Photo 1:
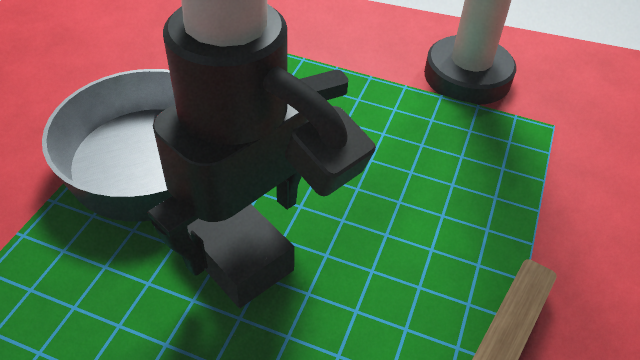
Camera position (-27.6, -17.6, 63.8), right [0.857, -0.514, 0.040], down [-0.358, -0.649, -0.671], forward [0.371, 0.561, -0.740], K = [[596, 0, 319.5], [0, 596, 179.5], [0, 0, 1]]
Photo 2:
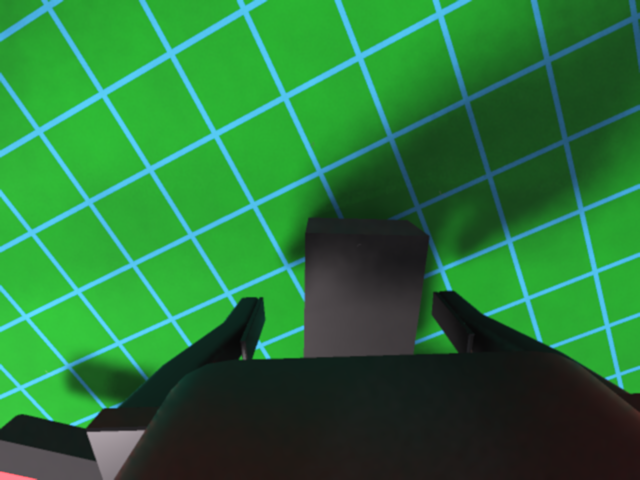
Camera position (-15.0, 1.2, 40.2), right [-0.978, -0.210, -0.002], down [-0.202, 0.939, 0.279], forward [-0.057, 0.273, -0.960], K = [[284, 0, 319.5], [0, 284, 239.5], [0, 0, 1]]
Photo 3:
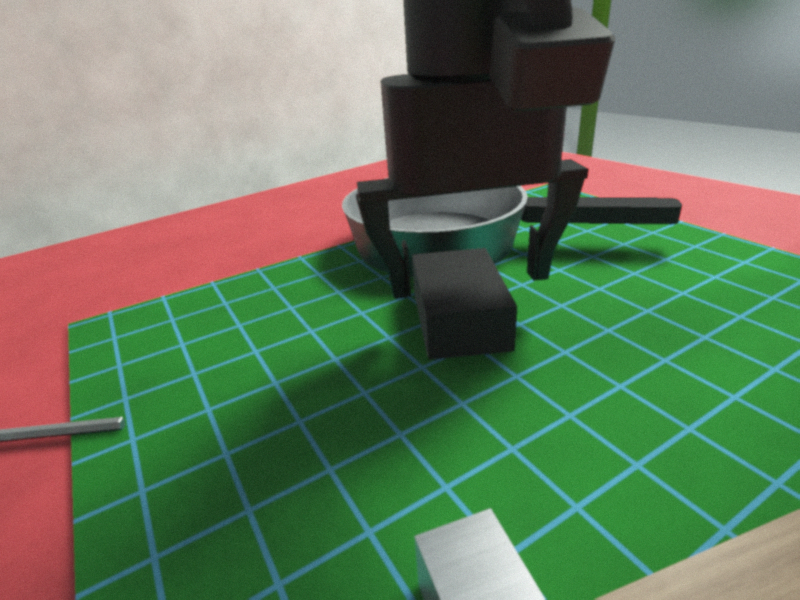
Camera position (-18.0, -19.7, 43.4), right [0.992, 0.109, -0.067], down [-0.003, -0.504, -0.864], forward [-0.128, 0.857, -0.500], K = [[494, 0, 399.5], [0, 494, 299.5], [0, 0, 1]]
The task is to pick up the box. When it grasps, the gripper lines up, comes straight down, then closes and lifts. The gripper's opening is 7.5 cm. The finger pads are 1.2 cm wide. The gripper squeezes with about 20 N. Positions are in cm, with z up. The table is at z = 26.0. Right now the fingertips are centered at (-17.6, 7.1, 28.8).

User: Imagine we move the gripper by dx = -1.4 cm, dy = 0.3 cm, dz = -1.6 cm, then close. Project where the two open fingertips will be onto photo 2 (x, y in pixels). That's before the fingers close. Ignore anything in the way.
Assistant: (296, 302) and (445, 297)

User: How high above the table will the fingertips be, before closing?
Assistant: 1.3 cm

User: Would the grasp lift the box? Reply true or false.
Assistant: true

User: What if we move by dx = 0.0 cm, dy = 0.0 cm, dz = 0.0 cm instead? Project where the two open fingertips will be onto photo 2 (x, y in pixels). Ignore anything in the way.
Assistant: (264, 308) and (432, 302)

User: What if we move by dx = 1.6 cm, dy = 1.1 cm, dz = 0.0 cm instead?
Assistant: (225, 322) and (390, 316)
